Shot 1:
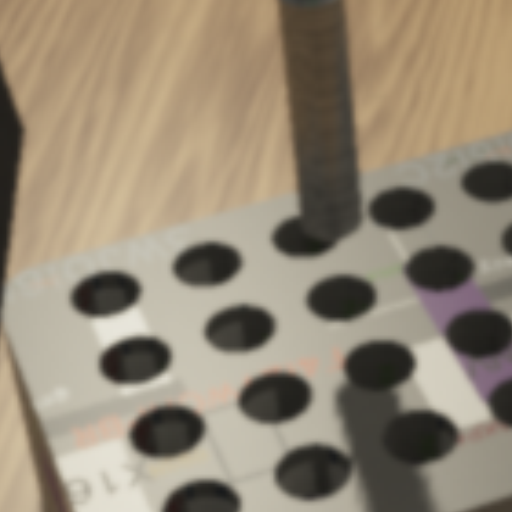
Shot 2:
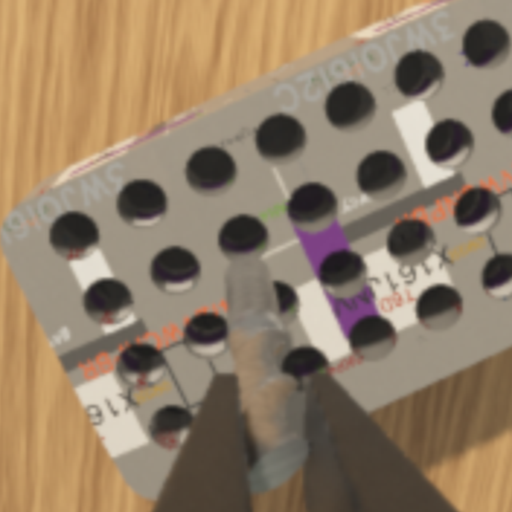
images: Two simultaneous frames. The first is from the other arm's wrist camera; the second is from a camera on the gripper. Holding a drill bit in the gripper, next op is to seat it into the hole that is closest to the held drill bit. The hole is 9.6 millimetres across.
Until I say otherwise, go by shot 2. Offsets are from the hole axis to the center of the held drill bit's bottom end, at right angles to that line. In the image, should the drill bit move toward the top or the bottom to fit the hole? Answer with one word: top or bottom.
top
